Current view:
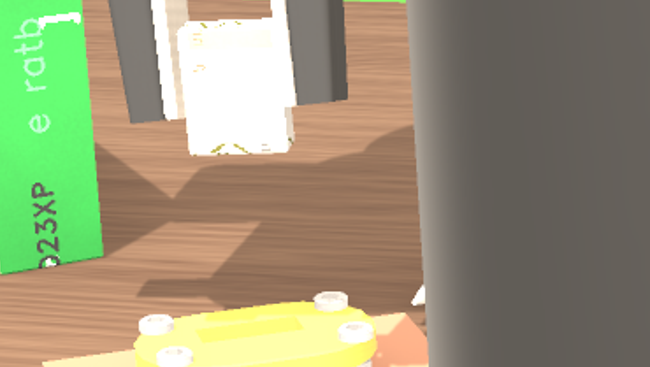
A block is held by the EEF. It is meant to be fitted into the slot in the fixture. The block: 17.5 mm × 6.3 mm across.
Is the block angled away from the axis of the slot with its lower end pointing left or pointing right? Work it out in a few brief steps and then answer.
Lower end at [242, 149]
20 mm back along its center line: [231, 39]
If it were straight, that would be at [235, 38]
The difference has a component of 3.6 px left
At about 5.79 px/mm, that's 3.6 / 5.79 = 0.6 mm
Its tail end leans asin(0.6 / 20) = 2° that way, so its lower end points right
Answer: right

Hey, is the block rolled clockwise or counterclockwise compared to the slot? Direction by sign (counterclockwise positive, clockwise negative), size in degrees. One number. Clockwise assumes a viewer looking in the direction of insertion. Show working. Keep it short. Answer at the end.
Across its lower end, its midline runs from [196, 151] to [288, 148]
Matched to the slot, that would run from [196, 156] to [288, 143]
So it's rolled about 23° clockwise
Answer: -23

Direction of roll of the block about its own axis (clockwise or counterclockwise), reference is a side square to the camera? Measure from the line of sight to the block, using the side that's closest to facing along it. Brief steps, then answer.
Across its lower end, its midline runs from [196, 151] to [288, 148]
Square to the camera, that would run from [195, 154] to [289, 145]
So it's rolled about 13° clockwise
Answer: clockwise

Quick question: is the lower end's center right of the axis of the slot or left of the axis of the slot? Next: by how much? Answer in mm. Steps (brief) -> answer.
Lower end at [242, 149], slot at [249, 329]
Gap along the axis ≈ 33.7 mm
Pushed straight in, it lands at [254, 330]
Its miss has a component of 4.9 px right
Scale that way ≈ 5.58 px/mm
Offset = 4.9 / 5.58 = 0.9 mm
Answer: right, 0.9 mm
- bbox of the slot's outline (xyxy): [194, 316, 304, 343]
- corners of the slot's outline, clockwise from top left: [194, 329], [295, 316], [304, 329], [202, 343]
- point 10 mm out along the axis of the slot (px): [246, 276]
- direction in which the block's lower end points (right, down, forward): [0.07, 0.95, 0.31]
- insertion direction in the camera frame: [0.04, 0.95, 0.30]
